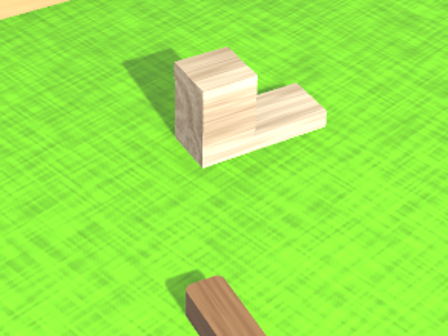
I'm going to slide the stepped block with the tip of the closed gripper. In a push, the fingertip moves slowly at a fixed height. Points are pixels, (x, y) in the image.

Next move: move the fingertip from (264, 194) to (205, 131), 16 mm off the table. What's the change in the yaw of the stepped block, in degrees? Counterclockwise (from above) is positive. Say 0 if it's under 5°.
-23
